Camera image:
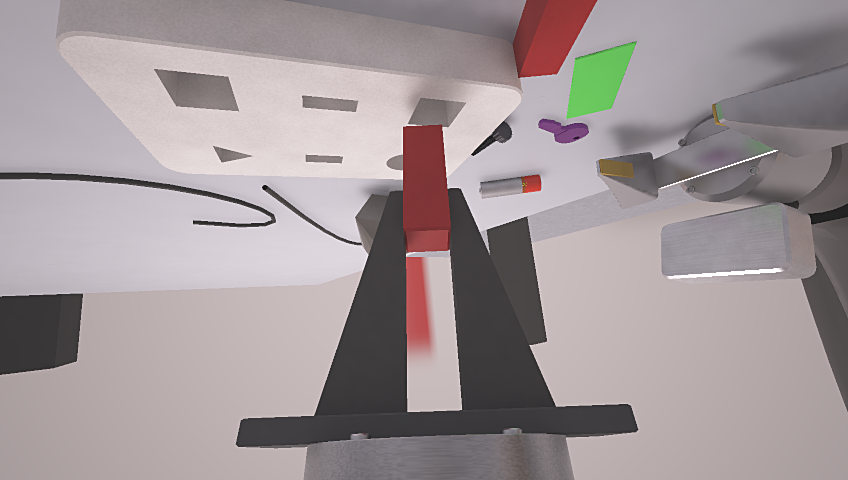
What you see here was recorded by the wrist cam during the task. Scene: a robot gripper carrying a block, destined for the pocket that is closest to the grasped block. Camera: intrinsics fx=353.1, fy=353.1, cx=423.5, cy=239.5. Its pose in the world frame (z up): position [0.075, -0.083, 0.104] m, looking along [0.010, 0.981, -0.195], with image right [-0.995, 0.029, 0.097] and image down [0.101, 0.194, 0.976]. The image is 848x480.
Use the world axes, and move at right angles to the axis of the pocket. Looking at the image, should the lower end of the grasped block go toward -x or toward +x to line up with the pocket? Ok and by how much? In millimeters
-x, 6.5 mm

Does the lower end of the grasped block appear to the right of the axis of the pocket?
no

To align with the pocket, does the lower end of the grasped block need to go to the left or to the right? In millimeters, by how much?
right, 6.5 mm

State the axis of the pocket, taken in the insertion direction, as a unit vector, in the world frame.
[0.00, 0.00, -1.00]

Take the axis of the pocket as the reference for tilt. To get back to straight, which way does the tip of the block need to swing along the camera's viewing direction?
Toward the camera

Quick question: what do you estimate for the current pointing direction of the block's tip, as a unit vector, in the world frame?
[-0.05, 0.34, -0.94]

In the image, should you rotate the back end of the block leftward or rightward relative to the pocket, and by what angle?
Rightward, 2.0°

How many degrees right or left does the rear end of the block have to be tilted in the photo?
2.0° right.

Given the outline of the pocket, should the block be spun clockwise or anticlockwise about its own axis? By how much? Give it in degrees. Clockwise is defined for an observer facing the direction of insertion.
clockwise, 18.5°

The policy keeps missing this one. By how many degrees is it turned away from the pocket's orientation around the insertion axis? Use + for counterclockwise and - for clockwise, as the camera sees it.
18.5°

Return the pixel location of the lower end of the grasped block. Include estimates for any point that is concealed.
[423, 138]

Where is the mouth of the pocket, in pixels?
[435, 113]

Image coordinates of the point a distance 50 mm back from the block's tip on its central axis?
[427, 239]

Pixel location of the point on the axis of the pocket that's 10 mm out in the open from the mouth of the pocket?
[438, 135]

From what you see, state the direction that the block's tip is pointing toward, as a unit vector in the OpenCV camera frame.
[-0.03, -0.85, 0.52]

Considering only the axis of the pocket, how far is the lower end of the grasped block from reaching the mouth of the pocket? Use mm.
10.9 mm

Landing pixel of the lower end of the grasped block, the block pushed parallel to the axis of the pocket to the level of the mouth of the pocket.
[420, 115]
